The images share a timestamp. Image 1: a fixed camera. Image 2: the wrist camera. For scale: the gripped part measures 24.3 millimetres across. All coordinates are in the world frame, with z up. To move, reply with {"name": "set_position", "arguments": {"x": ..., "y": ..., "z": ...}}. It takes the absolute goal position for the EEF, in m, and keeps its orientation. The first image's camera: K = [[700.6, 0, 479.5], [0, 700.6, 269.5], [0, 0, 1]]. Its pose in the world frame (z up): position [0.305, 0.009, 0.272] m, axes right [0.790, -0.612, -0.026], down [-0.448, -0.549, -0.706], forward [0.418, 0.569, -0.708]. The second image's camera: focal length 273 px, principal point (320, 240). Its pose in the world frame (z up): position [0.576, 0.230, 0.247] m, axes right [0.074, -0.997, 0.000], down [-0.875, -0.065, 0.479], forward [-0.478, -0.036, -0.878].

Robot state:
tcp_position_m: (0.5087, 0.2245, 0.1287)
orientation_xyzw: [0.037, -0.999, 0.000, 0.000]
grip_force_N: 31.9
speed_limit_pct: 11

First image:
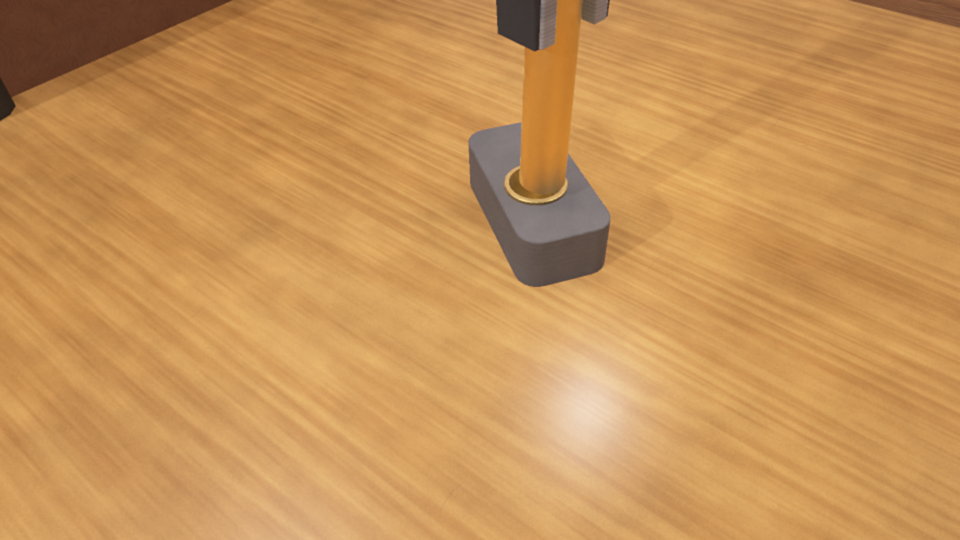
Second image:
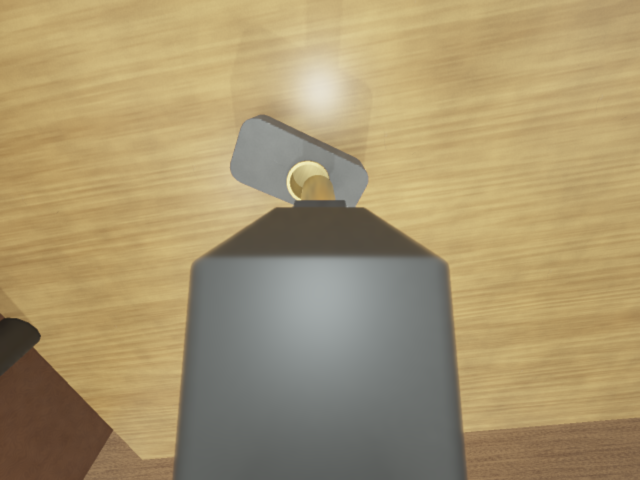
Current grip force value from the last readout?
31.9 N

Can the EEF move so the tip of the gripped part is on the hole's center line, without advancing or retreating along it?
{"name": "set_position", "arguments": {"x": 0.5114, "y": 0.2325, "z": 0.1287}}
